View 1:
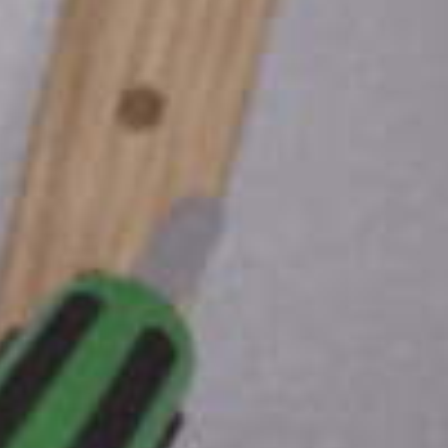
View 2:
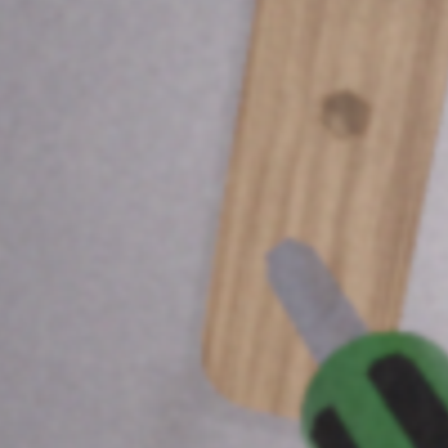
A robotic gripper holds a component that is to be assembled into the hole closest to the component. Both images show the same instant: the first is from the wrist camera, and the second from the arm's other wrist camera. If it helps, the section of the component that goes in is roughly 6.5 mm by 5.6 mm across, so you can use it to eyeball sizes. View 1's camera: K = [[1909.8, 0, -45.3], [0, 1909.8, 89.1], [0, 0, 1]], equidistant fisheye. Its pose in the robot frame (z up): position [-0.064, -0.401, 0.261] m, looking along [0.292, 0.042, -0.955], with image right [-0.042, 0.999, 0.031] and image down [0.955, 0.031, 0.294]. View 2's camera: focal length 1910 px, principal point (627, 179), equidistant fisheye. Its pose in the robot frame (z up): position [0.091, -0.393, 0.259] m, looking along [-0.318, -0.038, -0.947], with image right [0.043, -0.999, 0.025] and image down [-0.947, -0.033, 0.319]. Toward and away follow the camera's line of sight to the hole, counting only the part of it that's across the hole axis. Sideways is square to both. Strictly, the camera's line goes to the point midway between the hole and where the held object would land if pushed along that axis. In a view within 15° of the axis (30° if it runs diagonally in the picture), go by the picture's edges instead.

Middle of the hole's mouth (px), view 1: (142, 108)
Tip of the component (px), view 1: (200, 215)
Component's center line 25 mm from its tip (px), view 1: (149, 295)
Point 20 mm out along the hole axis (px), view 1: (161, 155)
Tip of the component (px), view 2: (289, 262)
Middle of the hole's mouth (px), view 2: (343, 116)
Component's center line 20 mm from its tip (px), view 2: (331, 329)
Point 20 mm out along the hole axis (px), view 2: (324, 162)
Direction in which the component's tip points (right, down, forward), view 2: [-0.38, -0.31, 0.87]
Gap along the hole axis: 49 mm
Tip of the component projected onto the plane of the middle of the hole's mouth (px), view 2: (339, 134)
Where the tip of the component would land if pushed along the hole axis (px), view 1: (146, 90)
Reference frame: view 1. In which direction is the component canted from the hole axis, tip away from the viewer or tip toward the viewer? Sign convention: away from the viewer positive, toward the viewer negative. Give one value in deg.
+9
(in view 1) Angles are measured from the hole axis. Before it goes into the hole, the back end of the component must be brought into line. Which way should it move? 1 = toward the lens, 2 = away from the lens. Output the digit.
2
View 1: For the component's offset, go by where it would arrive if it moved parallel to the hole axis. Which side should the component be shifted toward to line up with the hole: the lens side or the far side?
the far side
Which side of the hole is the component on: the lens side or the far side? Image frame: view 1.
the lens side
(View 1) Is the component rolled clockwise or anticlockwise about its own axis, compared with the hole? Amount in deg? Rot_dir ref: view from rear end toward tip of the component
13° anticlockwise
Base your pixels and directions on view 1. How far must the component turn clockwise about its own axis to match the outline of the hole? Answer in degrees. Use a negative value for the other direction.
+13
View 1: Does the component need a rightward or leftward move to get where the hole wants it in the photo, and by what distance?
Leftward, 2 mm
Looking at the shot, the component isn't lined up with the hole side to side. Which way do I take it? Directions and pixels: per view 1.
Left
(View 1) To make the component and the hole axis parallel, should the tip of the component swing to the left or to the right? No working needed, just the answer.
Left
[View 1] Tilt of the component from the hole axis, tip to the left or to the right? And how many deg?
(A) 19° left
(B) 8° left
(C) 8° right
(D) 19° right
D
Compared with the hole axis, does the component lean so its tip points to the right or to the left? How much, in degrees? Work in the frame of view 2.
19° left
